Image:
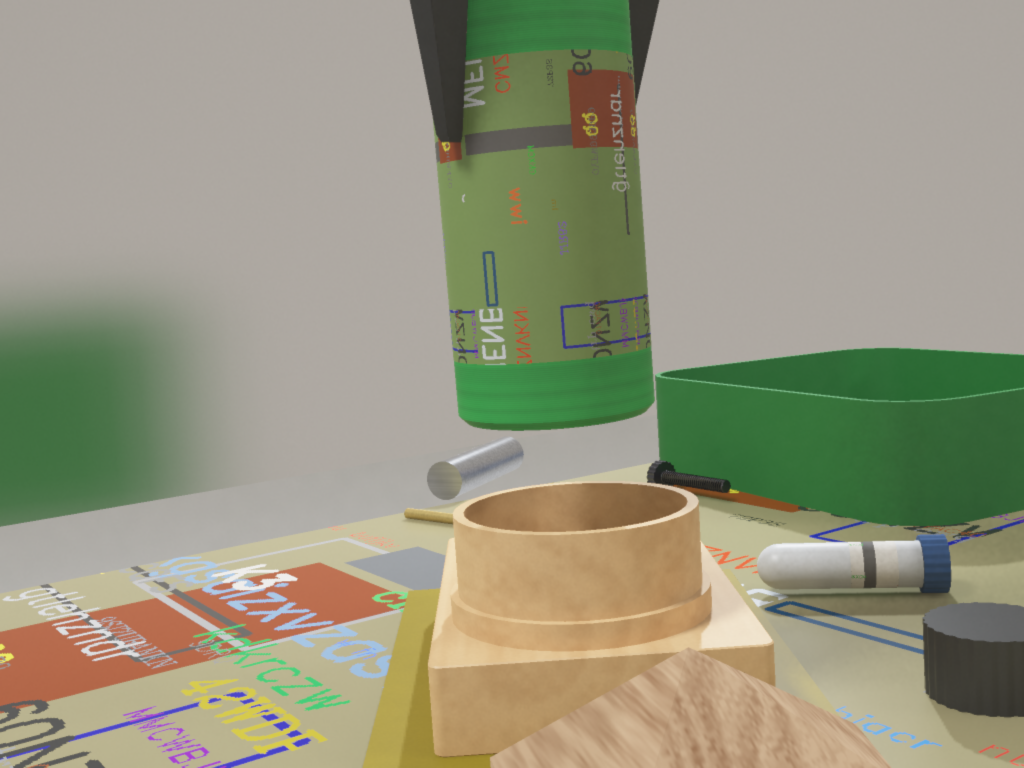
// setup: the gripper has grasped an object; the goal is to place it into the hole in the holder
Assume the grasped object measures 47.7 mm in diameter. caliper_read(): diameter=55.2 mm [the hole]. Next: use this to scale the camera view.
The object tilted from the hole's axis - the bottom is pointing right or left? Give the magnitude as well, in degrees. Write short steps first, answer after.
Bottom at (556, 415)
50 mm back along its center line: (541, 207)
If it were straight, that would be at (544, 207)
The difference has a component of 2.9 px left
At about 4.2 px/mm, that's 2.9 / 4.2 = 0.7 mm
Its rear end leans asin(0.7 / 50) = 1° that way, so its bottom points right
Answer: 1° right
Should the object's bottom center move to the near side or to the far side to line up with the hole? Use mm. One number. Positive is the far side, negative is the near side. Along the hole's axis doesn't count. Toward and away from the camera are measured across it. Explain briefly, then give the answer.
Bottom at (556, 415), hole at (574, 505)
Gap along the axis ≈ 22.9 mm
Pushed straight in, it lands at (562, 507)
Its miss has a component of 1.6 px to the near side
Scale that way ≈ 0.86 px/mm
Offset = 1.6 / 0.86 = 1.9 mm
Answer: 1.9
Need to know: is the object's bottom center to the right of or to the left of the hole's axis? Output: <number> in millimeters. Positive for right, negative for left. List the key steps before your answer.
Bottom at (556, 415), hole at (574, 505)
Gap along the axis ≈ 22.9 mm
Pushed straight in, it lands at (562, 507)
Its miss has a component of 12.3 px left
Scale that way ≈ 4.07 px/mm
Offset = 12.3 / 4.07 = 3.0 mm
Answer: -3.0
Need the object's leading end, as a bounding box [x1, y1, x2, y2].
[468, 401, 646, 430]
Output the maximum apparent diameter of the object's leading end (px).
179
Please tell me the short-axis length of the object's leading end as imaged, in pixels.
26
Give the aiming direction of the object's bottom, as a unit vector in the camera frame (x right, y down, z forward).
[0.08, 0.99, 0.12]
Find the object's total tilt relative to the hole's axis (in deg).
1
